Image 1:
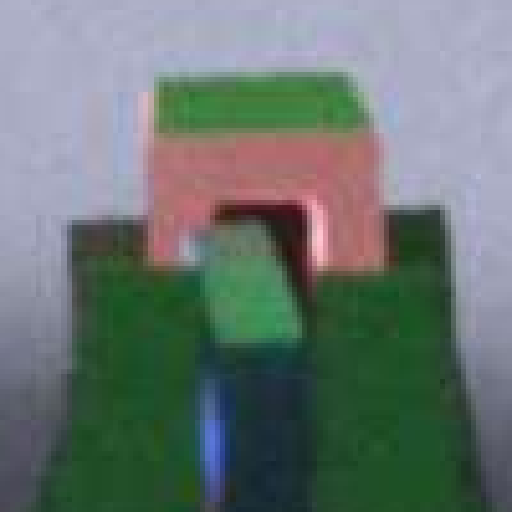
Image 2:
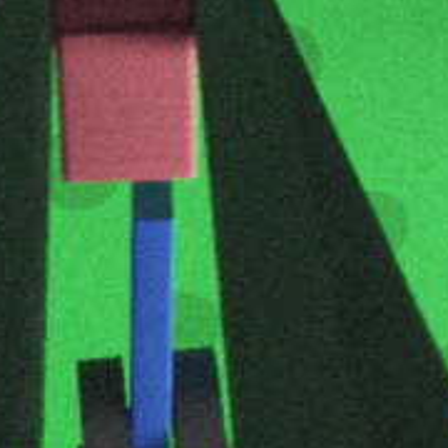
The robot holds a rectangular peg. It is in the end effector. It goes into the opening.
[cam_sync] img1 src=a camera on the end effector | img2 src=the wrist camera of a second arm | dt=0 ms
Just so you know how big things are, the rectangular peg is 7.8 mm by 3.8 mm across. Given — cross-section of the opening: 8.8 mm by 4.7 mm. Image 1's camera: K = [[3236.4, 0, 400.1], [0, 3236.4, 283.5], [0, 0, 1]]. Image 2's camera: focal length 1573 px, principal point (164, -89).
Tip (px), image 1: (229, 308)
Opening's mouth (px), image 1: (268, 290)
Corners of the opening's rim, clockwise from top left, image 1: (215, 202), (314, 198), (320, 377), (222, 381)
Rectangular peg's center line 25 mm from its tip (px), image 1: (264, 433)
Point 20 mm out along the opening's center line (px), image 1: (283, 380)
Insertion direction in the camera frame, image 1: [-0.07, -0.19, 0.98]
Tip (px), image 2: (151, 196)
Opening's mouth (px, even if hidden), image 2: (127, 134)
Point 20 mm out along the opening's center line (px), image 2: (134, 327)
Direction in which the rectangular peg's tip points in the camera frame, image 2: [0.01, -0.93, -0.37]
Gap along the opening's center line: 6.6 mm
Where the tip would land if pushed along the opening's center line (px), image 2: (150, 130)
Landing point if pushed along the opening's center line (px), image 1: (227, 281)
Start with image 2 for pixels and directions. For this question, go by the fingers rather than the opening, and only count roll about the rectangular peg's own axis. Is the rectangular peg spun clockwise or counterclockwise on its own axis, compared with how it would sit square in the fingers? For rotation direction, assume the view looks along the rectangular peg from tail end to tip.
Counterclockwise
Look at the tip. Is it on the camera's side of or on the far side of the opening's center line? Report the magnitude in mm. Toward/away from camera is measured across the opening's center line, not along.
Far side, 0.5 mm
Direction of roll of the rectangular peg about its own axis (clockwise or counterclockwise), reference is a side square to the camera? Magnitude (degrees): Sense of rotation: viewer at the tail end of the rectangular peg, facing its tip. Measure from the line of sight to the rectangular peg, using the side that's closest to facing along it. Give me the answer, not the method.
Clockwise, 1°
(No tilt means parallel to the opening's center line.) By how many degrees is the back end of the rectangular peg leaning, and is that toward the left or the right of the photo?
2°, toward the left.
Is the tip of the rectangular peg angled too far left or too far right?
Too far right
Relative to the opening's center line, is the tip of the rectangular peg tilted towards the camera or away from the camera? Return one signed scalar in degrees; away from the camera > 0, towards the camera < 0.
0
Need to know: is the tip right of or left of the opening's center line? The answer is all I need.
Right
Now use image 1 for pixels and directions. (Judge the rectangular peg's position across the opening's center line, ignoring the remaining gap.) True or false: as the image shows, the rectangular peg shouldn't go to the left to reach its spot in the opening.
True
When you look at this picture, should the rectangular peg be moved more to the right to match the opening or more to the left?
right
